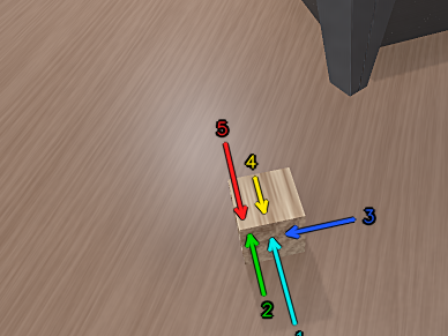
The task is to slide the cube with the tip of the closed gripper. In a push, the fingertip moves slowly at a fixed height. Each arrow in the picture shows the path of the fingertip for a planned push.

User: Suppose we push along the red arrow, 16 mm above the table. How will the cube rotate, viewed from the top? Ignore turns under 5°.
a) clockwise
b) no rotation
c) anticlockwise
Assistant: c
